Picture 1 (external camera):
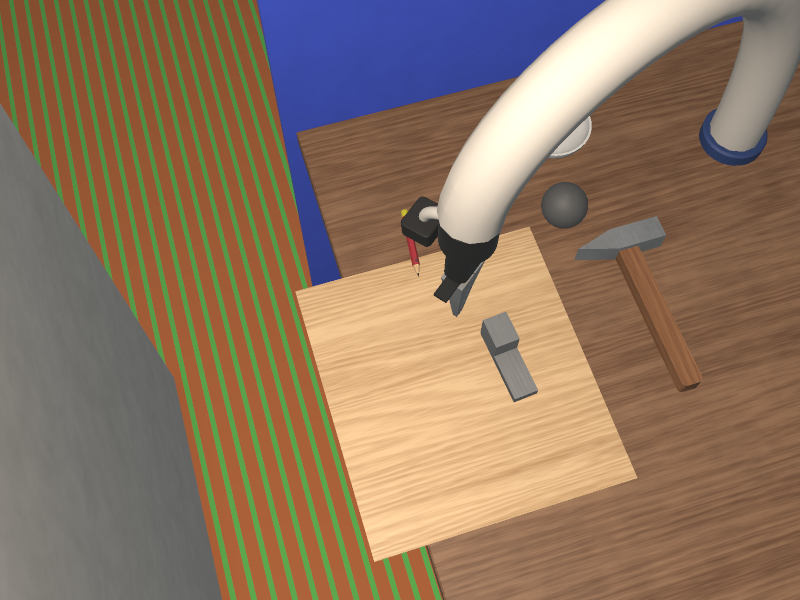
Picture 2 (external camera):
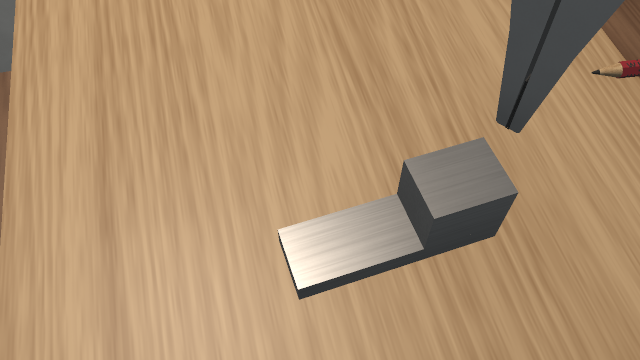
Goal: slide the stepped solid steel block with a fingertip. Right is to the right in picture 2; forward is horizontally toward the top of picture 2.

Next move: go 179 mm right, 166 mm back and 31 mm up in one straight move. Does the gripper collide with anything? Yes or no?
Yes
